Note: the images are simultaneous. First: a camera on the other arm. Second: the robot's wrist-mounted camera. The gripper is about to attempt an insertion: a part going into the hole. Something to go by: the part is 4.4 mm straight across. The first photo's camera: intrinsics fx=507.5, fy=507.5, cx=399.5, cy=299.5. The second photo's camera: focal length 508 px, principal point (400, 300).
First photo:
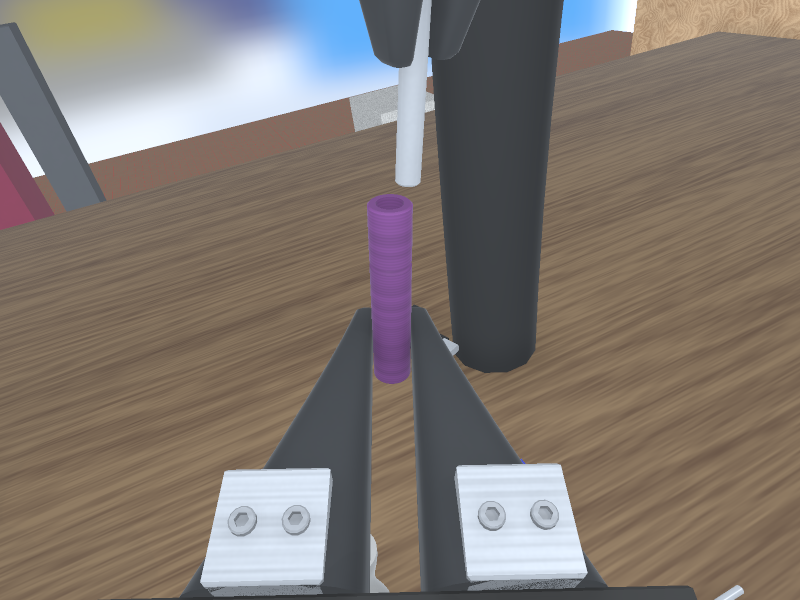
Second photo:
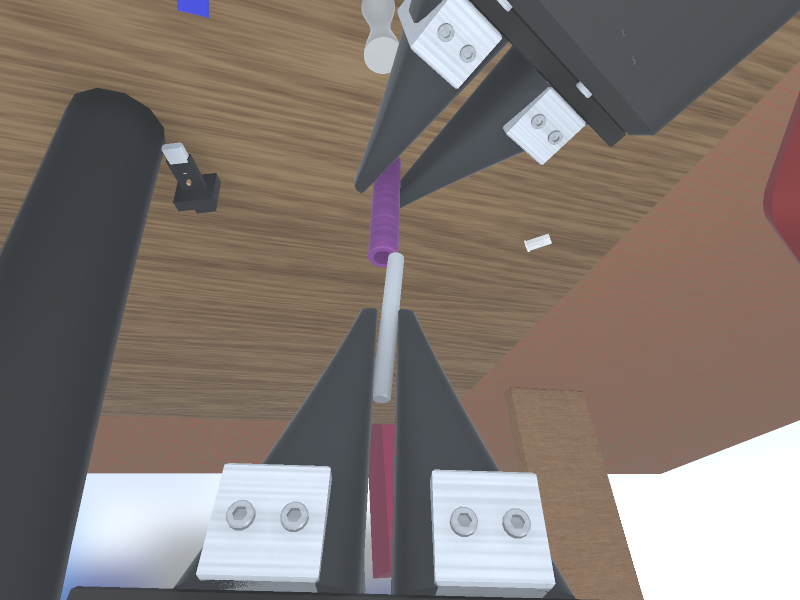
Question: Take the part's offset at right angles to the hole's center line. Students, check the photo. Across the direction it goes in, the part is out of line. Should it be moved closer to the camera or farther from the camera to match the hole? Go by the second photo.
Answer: Farther
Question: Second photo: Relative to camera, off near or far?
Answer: Near
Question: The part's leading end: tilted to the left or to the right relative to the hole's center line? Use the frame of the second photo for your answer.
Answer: Right
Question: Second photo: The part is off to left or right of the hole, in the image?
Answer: Right
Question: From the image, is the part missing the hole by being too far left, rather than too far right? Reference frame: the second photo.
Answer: No
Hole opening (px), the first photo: (389, 203)
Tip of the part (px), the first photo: (407, 183)
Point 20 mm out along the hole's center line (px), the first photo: (388, 98)
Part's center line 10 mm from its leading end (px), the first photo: (410, 124)
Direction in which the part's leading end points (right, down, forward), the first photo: [-0.04, 0.83, 0.55]
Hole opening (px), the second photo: (383, 257)
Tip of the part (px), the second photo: (396, 256)
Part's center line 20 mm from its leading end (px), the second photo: (389, 316)
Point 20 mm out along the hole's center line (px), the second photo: (380, 311)
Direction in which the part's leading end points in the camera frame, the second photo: [0.08, -0.79, 0.61]
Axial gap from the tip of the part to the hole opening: 8.5 mm
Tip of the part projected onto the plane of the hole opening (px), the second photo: (396, 234)
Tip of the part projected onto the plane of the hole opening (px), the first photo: (407, 226)
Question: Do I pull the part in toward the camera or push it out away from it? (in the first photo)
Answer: Push it out away from the camera, 10.0 mm.
